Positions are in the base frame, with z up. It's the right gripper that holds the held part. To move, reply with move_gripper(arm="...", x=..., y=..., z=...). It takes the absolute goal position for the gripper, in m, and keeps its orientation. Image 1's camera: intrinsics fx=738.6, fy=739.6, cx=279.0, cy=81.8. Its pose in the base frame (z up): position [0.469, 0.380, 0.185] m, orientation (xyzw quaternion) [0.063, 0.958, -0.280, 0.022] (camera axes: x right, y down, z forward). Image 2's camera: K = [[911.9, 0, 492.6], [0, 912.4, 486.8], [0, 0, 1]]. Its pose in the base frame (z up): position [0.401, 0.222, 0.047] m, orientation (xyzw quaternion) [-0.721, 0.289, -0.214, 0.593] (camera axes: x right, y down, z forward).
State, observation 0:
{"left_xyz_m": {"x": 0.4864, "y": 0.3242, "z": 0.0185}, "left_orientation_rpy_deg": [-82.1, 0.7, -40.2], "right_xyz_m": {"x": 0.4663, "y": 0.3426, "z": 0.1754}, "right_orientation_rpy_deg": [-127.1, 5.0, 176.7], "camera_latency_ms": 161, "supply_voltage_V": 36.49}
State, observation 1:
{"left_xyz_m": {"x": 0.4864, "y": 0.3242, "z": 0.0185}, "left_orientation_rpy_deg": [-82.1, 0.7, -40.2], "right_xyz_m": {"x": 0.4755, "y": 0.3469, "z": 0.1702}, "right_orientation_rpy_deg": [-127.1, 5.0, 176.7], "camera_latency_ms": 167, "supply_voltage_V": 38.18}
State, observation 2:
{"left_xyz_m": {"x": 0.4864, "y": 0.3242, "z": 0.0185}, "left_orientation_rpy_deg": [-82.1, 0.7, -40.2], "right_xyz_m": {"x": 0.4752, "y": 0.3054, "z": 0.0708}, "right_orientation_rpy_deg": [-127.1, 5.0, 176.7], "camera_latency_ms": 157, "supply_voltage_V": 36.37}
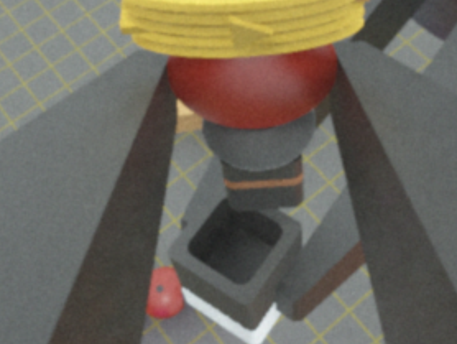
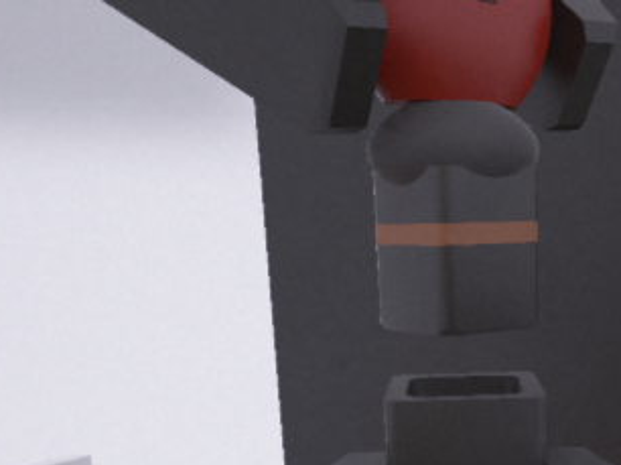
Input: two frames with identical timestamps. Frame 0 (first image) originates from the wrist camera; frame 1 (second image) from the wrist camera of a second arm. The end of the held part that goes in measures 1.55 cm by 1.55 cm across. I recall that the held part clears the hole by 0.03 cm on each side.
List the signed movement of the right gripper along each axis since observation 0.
{"x": 0.0089, "y": -0.0372, "z": -0.1046}
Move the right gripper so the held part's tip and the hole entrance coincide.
move_gripper(arm="right", x=0.4834, y=0.3147, z=0.0622)
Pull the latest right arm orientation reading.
[-127.1, 5.0, 176.7]
